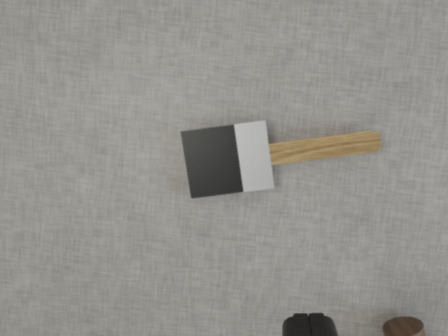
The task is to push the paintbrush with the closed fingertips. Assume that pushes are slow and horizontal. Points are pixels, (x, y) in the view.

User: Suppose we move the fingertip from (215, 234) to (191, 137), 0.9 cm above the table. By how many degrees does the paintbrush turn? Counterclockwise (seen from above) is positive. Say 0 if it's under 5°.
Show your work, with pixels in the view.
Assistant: In the view, it goes mostly up.
The center of mass is at (261, 155).
The push's line passes left of the center of mass.
Pushing up, left of the center of mass, turns it clockwise.
Answer: -32
